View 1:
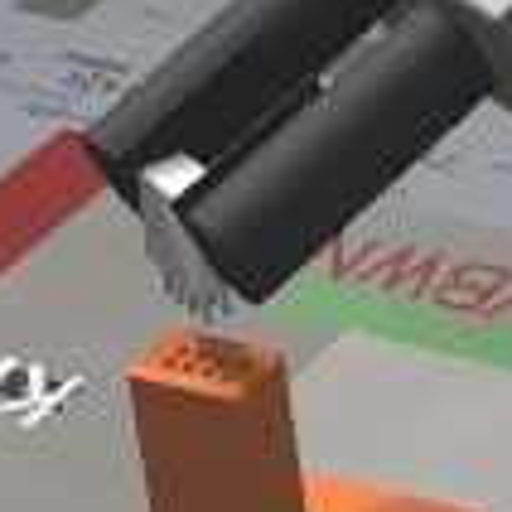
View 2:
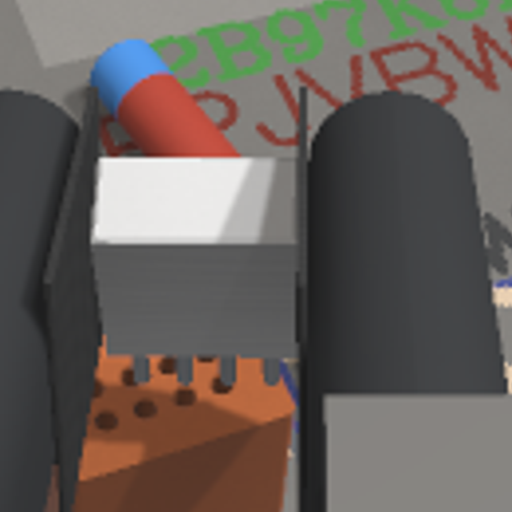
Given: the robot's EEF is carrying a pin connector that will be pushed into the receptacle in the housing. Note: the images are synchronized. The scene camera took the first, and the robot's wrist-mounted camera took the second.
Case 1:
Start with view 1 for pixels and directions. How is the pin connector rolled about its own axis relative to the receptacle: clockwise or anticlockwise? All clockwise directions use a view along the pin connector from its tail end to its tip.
Clockwise

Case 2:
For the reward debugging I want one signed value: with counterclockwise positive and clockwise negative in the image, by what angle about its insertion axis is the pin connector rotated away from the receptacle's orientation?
-24.2°
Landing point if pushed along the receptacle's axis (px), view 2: (204, 412)
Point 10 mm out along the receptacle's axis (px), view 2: (158, 317)
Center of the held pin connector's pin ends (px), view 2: (207, 360)
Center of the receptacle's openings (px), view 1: (205, 363)
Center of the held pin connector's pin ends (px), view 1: (197, 302)

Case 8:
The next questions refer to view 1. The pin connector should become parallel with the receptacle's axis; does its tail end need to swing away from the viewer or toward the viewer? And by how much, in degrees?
Away, 2.7 degrees
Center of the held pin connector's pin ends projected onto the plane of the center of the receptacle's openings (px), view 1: (204, 346)

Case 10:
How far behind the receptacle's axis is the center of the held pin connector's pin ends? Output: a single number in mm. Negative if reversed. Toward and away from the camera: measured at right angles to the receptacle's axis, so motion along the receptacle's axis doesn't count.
+4.9

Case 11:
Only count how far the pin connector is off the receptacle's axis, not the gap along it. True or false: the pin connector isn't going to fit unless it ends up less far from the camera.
True
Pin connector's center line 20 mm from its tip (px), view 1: (188, 191)
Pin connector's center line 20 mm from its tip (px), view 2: (197, 213)
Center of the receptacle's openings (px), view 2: (157, 385)
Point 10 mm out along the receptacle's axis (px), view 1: (196, 307)
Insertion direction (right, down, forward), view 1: [0.08, 0.89, 0.44]

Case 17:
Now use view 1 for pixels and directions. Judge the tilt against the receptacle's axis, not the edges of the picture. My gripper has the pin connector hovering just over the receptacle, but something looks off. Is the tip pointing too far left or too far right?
Too far left.
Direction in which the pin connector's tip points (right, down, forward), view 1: [0.01, 0.88, 0.47]

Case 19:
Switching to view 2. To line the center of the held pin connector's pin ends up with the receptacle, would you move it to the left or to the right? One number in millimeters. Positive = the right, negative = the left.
-4.1
